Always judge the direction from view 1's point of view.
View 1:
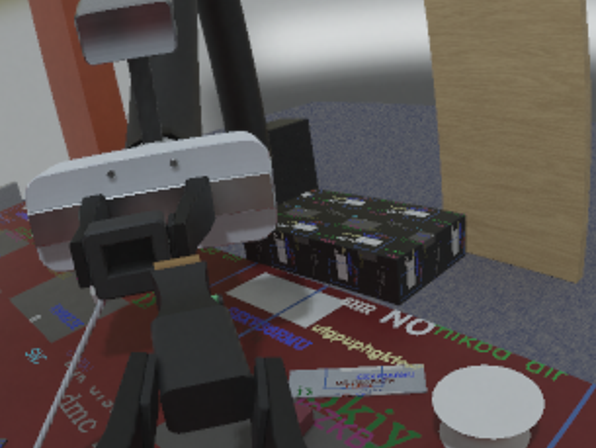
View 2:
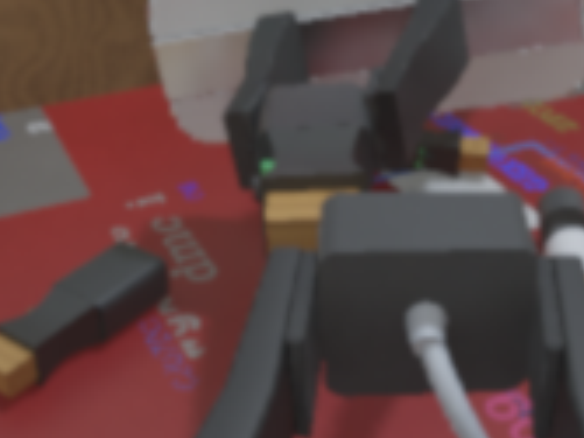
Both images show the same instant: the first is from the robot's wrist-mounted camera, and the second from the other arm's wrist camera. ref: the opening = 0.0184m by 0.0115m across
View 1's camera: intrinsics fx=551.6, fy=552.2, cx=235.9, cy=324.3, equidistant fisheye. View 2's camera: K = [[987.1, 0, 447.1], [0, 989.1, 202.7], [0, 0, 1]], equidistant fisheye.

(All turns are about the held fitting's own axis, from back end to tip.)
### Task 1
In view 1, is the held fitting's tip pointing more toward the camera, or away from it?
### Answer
away

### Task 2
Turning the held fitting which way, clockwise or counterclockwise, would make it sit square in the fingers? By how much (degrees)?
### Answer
9° clockwise

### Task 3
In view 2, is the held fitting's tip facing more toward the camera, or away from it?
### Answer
toward
